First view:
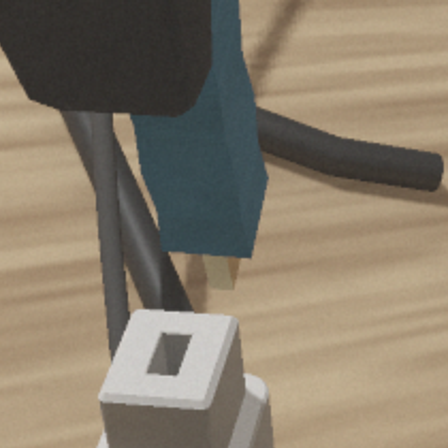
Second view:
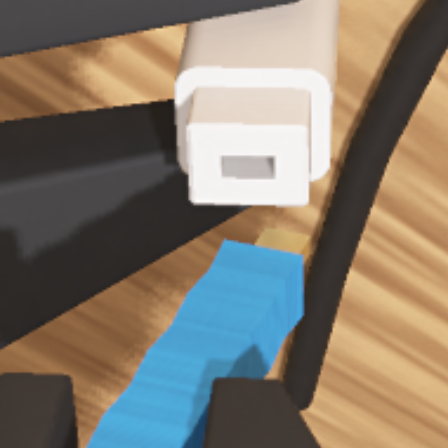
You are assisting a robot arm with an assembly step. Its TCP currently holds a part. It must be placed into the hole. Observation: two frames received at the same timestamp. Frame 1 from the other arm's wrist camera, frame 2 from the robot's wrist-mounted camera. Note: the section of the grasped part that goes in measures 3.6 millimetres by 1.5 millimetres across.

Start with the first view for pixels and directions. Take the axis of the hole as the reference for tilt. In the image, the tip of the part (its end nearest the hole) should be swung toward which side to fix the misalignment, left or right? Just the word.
left
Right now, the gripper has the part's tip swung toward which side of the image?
Right
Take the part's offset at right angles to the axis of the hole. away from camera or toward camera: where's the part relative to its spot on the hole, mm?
away from camera, 2.1 mm
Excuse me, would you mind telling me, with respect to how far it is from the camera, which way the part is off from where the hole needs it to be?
Too far from the camera
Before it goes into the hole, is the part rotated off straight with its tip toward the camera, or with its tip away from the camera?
It's rotated with its tip away from the camera.
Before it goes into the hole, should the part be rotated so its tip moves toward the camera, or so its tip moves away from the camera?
It should be rotated so its tip moves toward the camera.
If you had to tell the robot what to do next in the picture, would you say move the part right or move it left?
I'd say move it left.
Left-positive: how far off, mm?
-4.3 mm
